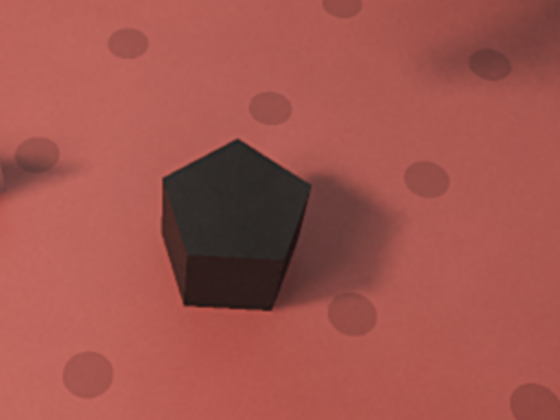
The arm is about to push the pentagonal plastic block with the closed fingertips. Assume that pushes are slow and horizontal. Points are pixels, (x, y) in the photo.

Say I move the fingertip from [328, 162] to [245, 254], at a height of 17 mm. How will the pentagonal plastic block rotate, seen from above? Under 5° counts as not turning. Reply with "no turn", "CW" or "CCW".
CW
